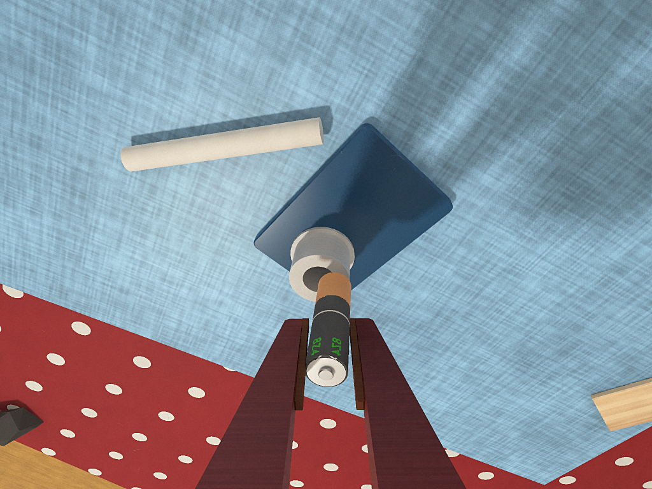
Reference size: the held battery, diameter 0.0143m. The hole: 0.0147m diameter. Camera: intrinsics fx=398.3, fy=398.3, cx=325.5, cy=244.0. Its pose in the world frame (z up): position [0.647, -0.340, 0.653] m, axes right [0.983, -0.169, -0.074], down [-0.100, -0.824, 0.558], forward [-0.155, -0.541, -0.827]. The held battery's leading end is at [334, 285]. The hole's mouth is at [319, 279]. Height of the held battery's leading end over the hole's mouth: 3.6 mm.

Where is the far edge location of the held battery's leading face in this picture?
[333, 298]

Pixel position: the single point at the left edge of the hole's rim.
[302, 277]

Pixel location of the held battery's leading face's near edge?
[336, 271]

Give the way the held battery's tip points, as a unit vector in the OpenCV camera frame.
[0.08, -0.48, 0.88]

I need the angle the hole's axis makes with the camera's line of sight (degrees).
39.4

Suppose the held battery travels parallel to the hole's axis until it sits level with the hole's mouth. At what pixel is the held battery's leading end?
[335, 280]

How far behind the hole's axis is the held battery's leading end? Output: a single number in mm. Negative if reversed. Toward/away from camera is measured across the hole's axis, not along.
-0.7

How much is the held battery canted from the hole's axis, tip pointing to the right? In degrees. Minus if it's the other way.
+0.6

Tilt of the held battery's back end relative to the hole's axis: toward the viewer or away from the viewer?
toward

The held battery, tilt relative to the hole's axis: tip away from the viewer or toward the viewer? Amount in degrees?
5.4° away

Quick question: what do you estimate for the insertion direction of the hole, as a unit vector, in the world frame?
[0.00, 0.00, -1.00]

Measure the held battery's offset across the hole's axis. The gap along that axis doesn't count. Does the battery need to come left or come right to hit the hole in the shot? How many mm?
Left, 7.2 mm

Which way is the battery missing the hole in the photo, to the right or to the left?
It's missing it to the right.

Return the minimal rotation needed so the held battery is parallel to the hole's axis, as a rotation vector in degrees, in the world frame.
[5, -1, 0]

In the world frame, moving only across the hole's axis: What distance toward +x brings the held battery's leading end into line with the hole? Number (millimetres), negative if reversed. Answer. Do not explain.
-7.1
